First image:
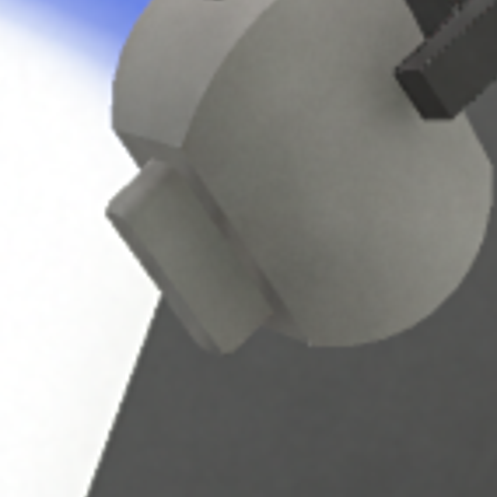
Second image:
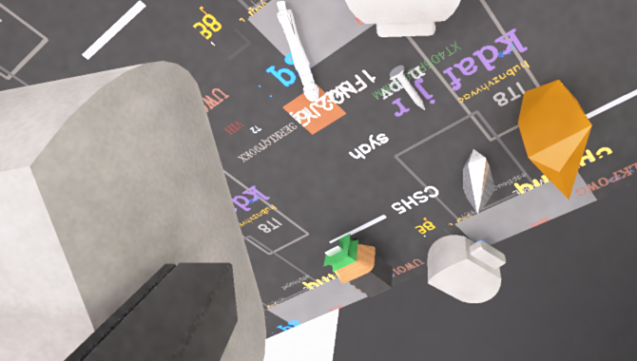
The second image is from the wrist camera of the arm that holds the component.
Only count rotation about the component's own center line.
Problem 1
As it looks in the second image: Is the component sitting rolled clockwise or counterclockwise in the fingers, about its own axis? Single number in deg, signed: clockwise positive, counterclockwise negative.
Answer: -11
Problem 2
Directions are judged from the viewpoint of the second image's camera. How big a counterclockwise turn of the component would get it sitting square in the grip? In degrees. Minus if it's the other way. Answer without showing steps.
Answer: -11
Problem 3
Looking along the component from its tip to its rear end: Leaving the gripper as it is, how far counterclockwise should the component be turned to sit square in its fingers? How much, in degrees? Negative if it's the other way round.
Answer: +11
